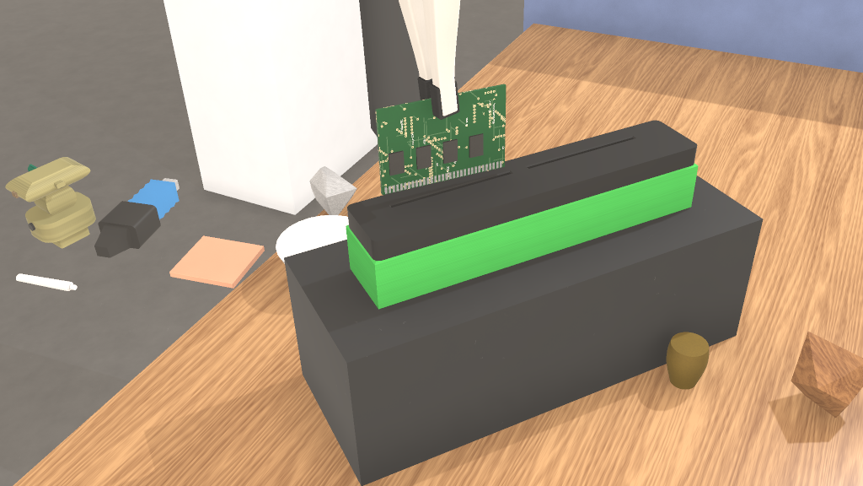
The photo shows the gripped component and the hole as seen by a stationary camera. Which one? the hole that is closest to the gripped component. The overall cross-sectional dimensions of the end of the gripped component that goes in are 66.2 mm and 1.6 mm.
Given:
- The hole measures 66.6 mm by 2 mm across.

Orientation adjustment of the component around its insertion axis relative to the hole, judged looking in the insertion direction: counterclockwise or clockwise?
counterclockwise
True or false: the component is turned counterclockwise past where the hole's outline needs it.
False
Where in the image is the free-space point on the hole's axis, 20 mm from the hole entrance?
(451, 152)
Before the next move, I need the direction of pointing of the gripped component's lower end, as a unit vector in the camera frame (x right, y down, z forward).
[0.03, 0.85, 0.53]
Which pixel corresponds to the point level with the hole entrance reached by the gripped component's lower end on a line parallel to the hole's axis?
(444, 187)
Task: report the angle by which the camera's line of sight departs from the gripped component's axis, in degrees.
62
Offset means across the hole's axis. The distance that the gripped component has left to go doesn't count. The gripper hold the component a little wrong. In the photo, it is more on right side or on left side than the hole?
Left side
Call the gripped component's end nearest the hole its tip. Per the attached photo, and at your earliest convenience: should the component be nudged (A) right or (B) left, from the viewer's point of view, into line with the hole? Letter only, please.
A
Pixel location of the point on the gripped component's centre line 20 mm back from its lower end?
(443, 143)
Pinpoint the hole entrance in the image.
(452, 188)
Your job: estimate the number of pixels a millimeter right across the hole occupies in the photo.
2.0
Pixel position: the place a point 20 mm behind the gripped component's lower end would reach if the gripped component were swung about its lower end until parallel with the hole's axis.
(443, 144)
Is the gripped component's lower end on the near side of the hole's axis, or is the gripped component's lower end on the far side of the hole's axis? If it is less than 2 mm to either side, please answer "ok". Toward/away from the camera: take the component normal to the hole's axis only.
ok
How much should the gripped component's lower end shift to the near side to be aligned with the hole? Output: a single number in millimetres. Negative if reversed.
+1
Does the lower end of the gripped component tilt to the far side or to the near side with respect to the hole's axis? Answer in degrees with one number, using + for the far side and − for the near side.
-3
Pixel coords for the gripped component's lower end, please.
(444, 180)
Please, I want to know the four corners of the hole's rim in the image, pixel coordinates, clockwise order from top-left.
(391, 204), (508, 171), (510, 173), (393, 206)
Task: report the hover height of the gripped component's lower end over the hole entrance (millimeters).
4
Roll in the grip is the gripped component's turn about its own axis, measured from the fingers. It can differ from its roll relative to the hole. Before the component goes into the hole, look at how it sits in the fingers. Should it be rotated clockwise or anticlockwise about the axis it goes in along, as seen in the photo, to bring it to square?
It should be rotated anticlockwise.
